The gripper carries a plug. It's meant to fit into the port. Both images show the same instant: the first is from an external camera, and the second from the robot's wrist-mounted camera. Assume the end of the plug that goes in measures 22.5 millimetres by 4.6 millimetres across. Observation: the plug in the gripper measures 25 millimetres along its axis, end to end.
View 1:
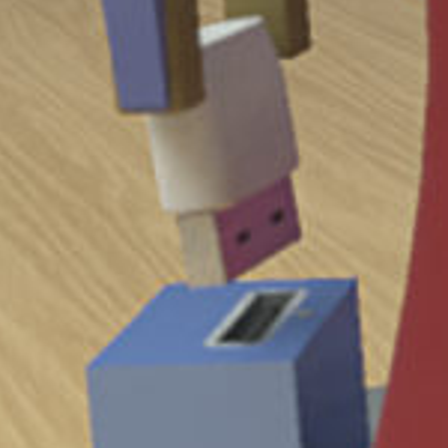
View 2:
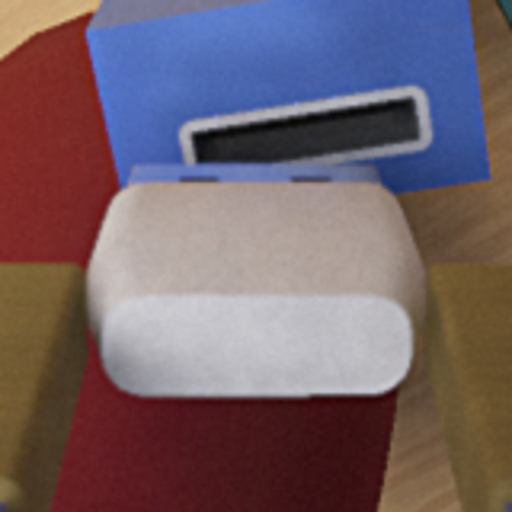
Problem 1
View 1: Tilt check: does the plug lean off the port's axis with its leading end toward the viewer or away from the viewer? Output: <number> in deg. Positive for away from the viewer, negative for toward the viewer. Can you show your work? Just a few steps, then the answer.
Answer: If it were straight, the plug would be seen about 77° from end-on
It's seen about 80° from end-on
Its tail end leans 80 - 77 = 3° away from the viewer, so its leading end points toward the viewer
So: -3

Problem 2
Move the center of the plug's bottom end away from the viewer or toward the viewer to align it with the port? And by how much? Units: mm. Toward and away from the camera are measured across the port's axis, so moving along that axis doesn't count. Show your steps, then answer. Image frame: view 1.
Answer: View 1: leading end at x=247, y=263, port at x=257, y=317
View 2: leading end at x=254, y=187, port at x=305, y=135
Let g be the gap along the axis, d the offset away from view 1's camera, and s the offset to the right in view 1
s ≈ -0.6 mm
In view 1 it looks 5.8 mm out along the axis: 0.97 g + 0.23 d = 5.8
In view 2 it looks -5.2 mm across the axis (right is positive): 0.96 d + 0.29 s = -5.2
Solving: g = 7.2 mm, d = -5.2 mm
So: 5.2 mm away

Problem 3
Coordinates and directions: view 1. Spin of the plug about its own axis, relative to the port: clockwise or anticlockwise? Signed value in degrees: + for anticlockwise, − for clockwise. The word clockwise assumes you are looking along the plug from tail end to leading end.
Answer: -10

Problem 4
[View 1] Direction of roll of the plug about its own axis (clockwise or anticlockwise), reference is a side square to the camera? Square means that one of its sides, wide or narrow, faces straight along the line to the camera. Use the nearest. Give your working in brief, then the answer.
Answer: Across its leading end, its midline runs from x=228, y=266 to x=266, y=261
Square to the camera, that would run from x=227, y=267 to x=268, y=260
So it's rolled about 24° clockwise
So: Clockwise

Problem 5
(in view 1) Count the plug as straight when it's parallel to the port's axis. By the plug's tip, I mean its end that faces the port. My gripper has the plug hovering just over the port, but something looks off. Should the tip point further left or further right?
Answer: Further left.

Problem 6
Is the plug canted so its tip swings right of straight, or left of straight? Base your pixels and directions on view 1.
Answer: Right
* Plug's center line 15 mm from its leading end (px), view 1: x=222, y=128
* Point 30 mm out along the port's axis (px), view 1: x=234, y=49
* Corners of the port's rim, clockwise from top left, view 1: x=257, y=293, x=299, y=291, x=257, y=343, x=212, y=344
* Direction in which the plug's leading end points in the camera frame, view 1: [0.18, 0.98, 0.08]
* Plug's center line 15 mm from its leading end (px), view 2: x=255, y=267
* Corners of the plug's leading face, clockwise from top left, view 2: x=133, y=164, x=376, y=163, x=375, y=210, x=133, y=211
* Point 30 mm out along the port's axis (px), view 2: x=328, y=337
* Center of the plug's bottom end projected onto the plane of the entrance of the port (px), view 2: x=254, y=150
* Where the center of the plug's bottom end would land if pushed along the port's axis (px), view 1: x=253, y=329
